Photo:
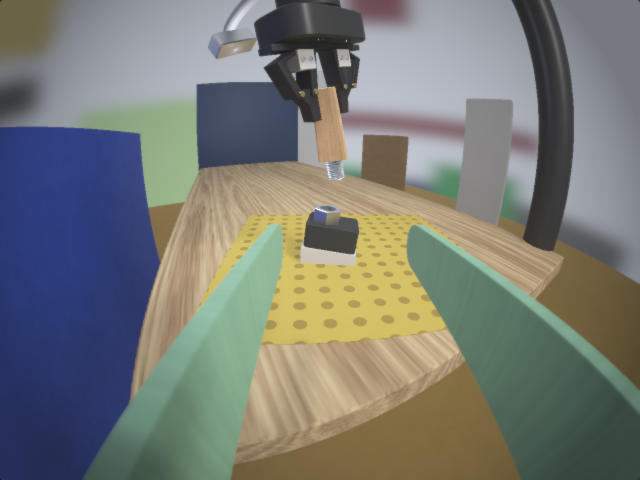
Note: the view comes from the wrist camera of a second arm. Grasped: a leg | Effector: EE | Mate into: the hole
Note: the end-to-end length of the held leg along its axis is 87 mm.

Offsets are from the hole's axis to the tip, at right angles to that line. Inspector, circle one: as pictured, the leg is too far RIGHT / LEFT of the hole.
Right
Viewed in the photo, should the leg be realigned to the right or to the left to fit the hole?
Left
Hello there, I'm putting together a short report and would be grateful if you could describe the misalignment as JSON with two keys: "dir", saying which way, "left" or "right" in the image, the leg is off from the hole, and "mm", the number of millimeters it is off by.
{"dir": "right", "mm": 3.4}
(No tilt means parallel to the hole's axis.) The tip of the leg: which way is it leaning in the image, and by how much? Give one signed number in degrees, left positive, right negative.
-15°
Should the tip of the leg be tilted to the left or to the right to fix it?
The tip should be tilted to the left.
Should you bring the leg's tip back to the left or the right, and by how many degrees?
The left, 15°
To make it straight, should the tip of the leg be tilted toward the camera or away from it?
The tip should be tilted 15° toward the camera.
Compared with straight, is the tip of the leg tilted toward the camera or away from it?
The tip is tilted 15° away from the camera.
